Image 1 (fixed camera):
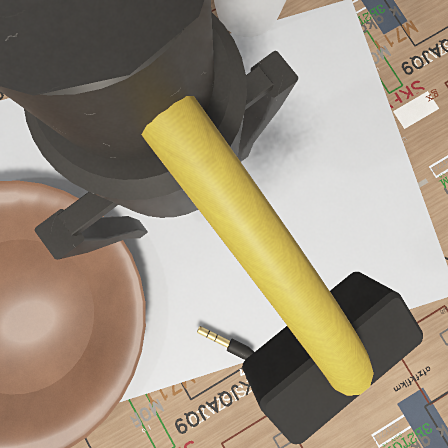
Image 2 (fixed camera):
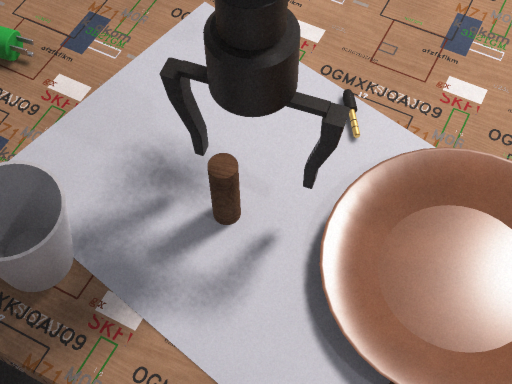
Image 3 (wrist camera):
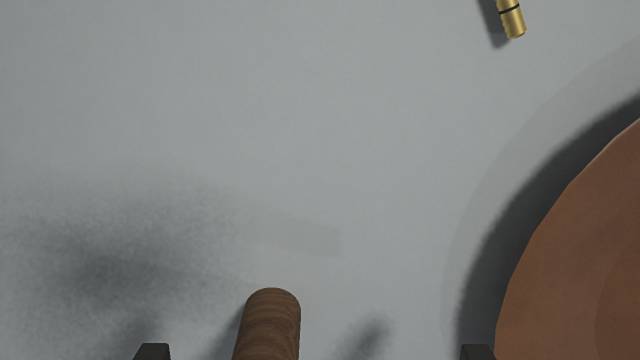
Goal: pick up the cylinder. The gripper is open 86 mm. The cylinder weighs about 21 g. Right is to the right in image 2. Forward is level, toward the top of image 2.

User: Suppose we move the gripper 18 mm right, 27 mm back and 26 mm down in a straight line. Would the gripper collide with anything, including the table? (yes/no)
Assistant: yes
